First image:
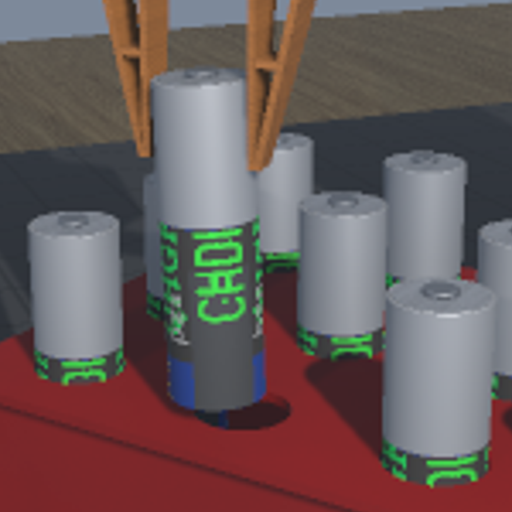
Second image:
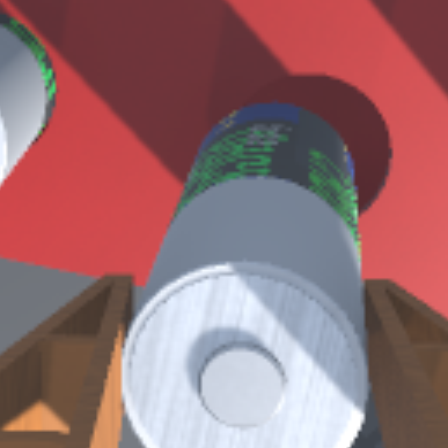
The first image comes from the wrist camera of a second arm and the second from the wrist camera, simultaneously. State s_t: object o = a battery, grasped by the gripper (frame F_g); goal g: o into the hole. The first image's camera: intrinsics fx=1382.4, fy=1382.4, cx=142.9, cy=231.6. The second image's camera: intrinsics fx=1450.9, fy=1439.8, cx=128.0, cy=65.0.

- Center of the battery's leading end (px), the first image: (217, 392)
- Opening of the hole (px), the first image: (242, 408)
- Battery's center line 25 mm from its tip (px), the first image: (212, 284)
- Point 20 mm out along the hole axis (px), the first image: (241, 323)
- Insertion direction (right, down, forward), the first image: [0.03, 0.95, 0.30]
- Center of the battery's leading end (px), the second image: (273, 180)
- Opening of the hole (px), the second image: (308, 153)
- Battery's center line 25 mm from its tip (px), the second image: (265, 233)
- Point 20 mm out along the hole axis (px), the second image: (312, 191)
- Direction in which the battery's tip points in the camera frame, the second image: [0.13, -0.17, 0.98]
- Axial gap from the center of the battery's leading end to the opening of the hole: 4 mm
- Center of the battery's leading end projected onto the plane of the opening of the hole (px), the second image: (273, 172)
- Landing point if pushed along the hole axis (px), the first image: (218, 410)
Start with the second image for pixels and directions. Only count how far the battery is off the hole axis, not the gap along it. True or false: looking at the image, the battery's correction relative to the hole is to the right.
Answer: True
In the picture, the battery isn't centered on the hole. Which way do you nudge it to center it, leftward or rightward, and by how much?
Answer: Rightward, 5 mm
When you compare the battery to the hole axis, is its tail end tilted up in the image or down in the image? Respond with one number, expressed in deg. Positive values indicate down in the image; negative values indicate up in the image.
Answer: 0.0
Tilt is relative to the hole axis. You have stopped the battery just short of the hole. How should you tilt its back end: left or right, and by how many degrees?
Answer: Right, 2.2°
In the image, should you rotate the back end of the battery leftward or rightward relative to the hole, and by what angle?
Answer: Rightward, 2.2°
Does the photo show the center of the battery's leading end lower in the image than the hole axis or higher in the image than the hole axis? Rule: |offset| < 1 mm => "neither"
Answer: Lower
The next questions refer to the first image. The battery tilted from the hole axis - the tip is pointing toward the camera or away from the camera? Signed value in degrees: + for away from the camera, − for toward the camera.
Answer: -0.8
